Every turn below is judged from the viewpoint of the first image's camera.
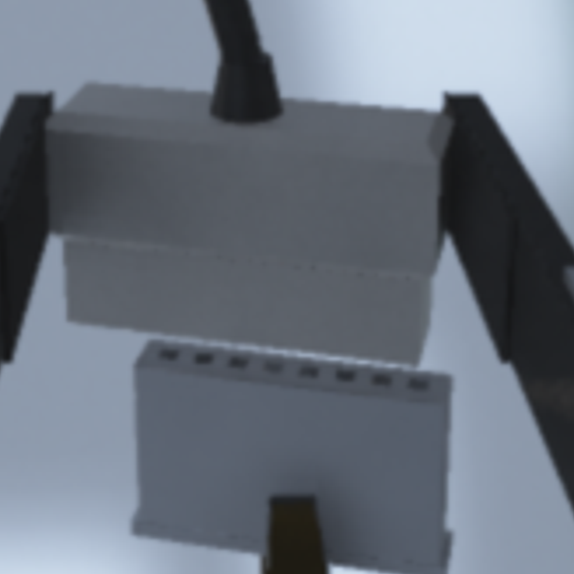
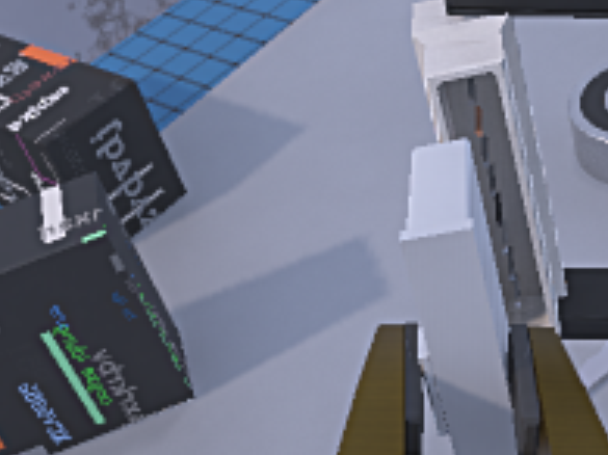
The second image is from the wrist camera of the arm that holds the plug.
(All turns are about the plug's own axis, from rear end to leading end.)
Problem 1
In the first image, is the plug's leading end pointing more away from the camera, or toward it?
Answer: toward

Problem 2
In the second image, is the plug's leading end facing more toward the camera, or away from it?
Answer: away

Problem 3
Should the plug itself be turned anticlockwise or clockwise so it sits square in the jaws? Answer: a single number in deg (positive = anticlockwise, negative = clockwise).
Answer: 14
